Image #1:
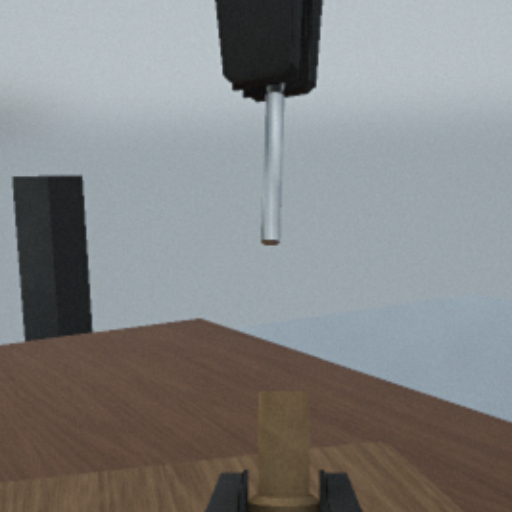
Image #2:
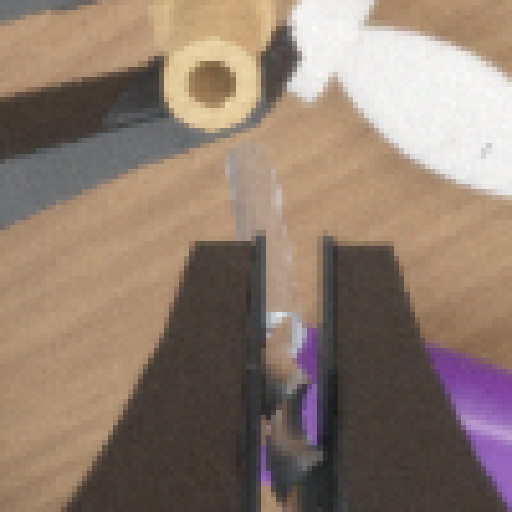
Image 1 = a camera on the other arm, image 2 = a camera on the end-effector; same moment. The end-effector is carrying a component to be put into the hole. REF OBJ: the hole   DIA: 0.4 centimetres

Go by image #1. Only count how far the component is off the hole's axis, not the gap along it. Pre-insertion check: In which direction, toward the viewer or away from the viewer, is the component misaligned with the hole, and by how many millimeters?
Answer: Away from the viewer, 4.0 mm

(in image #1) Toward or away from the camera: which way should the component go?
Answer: Toward the camera

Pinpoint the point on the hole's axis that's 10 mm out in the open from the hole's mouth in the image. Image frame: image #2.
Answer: (210, 132)

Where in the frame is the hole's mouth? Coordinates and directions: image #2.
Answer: (211, 84)

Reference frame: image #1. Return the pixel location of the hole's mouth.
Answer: (284, 391)

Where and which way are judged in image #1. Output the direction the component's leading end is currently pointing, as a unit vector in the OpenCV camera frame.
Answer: [-0.03, 0.98, -0.19]

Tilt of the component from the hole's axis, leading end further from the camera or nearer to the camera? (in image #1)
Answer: Nearer

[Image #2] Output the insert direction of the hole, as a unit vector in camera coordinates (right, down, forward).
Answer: [-0.04, -0.21, 0.98]

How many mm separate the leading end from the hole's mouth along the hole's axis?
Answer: 23.4 mm

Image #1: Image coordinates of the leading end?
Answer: (270, 243)

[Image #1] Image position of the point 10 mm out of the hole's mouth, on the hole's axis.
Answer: (284, 325)

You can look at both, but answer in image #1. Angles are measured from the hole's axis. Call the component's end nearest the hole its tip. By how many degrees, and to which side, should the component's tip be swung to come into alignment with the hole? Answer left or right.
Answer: 2 degrees, right

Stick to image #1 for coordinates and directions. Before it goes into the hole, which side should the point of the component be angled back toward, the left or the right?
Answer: It should be angled back toward the right.

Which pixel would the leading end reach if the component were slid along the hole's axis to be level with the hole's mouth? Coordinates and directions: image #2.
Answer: (246, 42)

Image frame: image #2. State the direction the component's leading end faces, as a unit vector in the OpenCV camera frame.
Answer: [-0.09, -0.22, 0.97]

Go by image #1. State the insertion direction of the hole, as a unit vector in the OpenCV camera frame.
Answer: [0.00, 0.99, -0.15]

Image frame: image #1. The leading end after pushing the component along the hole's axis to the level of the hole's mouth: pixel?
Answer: (269, 392)

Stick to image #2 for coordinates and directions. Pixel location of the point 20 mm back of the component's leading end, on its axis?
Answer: (270, 294)

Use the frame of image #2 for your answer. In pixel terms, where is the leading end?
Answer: (249, 159)

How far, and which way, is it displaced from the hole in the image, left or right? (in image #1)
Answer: 2.2 mm left

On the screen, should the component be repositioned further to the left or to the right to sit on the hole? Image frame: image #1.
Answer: It should be repositioned further to the right.

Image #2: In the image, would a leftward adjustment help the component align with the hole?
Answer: Yes

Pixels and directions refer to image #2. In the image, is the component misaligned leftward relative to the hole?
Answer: No
